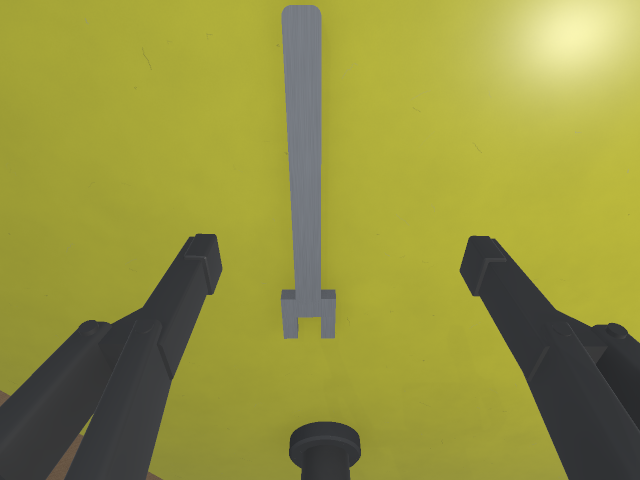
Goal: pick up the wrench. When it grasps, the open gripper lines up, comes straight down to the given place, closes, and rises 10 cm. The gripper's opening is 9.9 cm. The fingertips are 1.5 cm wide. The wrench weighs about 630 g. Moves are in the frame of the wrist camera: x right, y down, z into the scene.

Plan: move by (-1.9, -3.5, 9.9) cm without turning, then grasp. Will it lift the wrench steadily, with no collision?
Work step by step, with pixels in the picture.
Open fingertips: (233, 196) and (377, 197)
Their height above the table: 1.7 cm
Way in: clear.
Between the pads: nothing. They close 0.4 cm short of it.
Answer: No

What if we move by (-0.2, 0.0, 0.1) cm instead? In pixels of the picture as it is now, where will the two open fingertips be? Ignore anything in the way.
(215, 252) and (456, 254)

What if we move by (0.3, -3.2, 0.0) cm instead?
(228, 174) and (472, 176)

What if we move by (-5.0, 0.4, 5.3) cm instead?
(158, 255) and (335, 256)

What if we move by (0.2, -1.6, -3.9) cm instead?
(187, 203) and (522, 205)

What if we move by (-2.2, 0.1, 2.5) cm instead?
(188, 252) and (395, 254)

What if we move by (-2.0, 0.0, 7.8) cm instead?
(223, 248) and (380, 249)

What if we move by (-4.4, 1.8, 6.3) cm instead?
(175, 279) and (344, 280)

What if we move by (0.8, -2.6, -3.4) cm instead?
(215, 172) and (534, 175)
